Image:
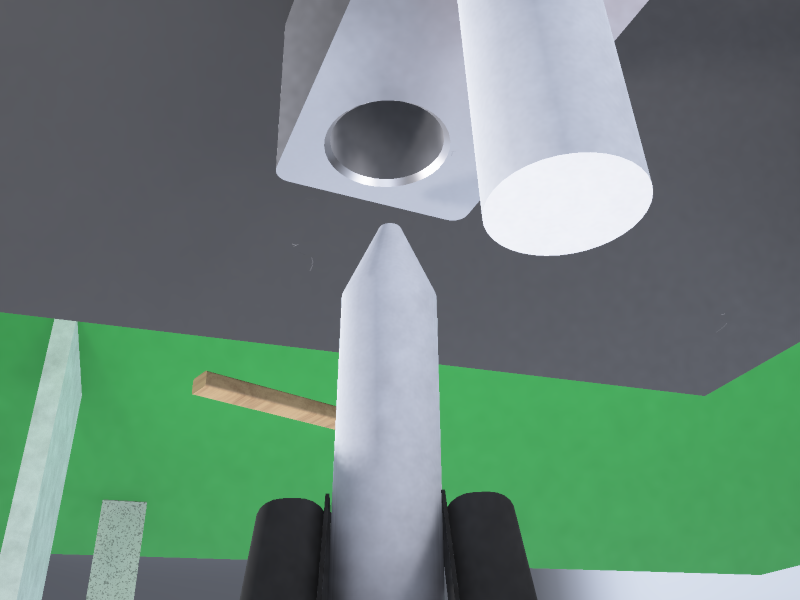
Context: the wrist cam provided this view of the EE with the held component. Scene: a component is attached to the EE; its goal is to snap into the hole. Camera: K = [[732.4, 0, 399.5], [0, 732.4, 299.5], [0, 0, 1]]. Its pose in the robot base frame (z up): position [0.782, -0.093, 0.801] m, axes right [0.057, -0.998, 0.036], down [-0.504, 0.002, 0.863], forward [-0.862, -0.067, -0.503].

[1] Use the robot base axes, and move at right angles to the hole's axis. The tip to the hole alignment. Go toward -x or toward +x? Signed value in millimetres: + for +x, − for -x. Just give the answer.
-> 16.3
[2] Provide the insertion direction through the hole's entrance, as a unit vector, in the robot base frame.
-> [0.00, 0.00, -1.00]
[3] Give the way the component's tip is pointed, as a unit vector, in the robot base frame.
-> [0.00, -0.04, -1.00]
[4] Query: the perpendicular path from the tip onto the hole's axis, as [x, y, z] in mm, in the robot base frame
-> [16.3, 1.0, 0.0]
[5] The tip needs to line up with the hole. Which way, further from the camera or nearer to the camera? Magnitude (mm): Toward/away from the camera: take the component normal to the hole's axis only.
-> Nearer, 16.3 mm
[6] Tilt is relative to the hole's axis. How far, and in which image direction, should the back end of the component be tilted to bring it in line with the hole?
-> 2° to the right
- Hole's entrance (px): [387, 146]
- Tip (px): [390, 229]
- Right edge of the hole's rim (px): [444, 144]
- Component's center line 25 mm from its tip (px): [388, 332]
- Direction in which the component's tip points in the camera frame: [0.00, -0.86, 0.50]
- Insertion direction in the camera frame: [-0.04, -0.86, 0.50]
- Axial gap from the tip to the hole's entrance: 8.9 mm
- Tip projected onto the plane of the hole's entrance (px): [388, 197]
